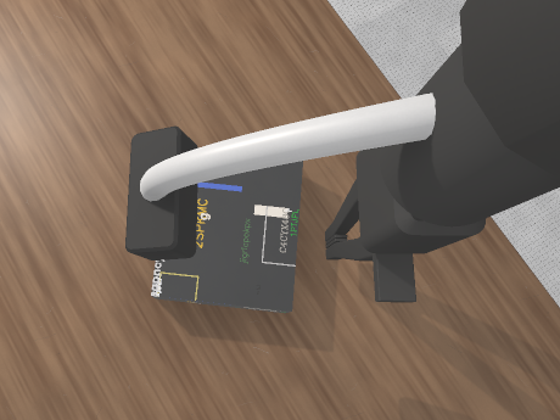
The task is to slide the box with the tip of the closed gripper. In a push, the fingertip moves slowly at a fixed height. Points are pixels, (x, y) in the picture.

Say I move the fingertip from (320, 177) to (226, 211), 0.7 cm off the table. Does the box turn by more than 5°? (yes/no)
yes

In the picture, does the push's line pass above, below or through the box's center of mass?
Above it

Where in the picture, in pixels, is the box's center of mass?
(228, 229)

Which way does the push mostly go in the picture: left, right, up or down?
left
